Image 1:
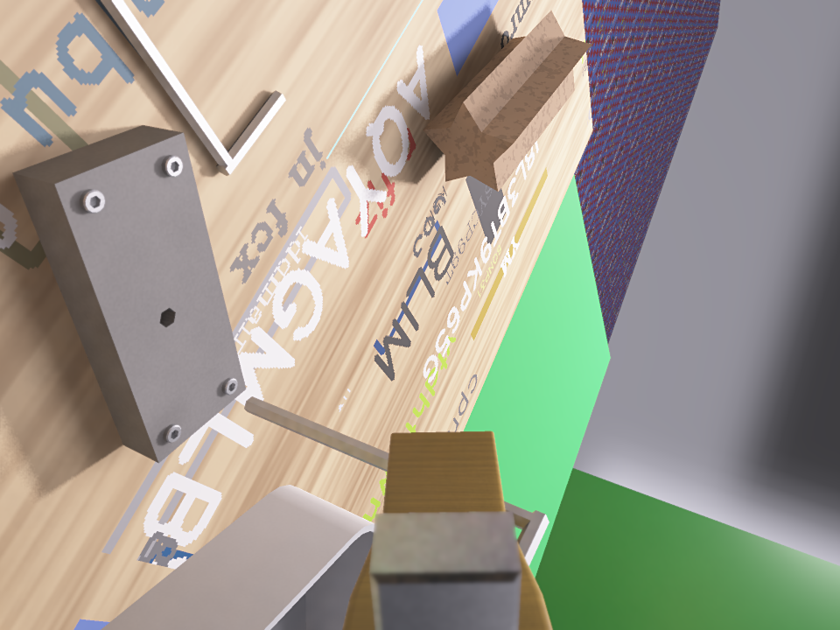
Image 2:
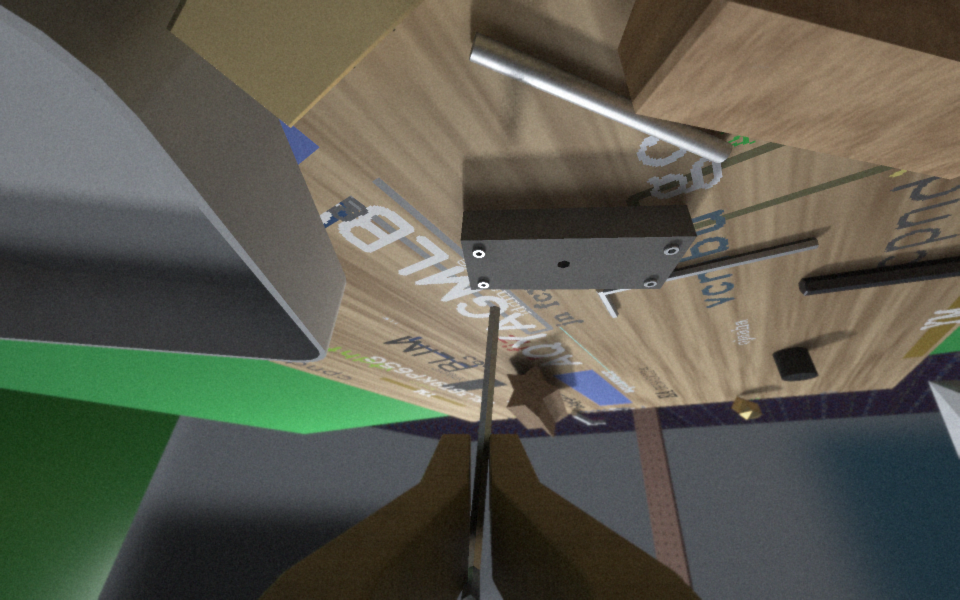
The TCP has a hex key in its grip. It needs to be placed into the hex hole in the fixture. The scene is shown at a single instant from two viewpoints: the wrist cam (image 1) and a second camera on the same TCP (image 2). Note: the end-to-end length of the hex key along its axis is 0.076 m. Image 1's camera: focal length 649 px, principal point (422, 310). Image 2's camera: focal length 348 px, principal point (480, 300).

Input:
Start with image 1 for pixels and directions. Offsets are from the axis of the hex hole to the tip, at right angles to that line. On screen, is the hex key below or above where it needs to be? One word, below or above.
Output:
below

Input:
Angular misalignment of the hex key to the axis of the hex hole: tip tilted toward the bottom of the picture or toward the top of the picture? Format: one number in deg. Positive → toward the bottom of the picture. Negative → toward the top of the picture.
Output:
0

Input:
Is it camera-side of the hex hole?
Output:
No.

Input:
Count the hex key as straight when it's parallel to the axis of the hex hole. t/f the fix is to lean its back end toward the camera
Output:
true

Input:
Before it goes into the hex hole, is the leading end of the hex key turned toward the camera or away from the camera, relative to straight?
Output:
toward

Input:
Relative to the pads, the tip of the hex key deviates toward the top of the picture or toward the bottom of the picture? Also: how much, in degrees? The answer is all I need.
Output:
5° up

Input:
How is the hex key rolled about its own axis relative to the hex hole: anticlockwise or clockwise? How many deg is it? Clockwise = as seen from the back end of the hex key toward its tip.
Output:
5° clockwise

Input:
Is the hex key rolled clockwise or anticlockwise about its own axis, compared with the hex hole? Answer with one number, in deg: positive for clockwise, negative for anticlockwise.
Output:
5
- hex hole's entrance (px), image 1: (167, 317)
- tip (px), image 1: (249, 403)
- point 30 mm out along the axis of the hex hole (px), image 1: (268, 354)
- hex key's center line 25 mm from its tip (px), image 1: (334, 439)
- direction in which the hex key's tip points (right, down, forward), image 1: [-0.88, -0.28, 0.38]
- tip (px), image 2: (495, 308)
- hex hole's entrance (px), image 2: (563, 264)
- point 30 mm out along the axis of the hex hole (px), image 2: (570, 345)
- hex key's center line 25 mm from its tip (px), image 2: (489, 379)
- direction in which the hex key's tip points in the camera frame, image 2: [0.10, -0.89, 0.45]
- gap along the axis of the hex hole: 14.8 mm
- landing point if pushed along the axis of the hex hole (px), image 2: (496, 272)
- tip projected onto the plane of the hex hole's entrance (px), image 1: (205, 385)
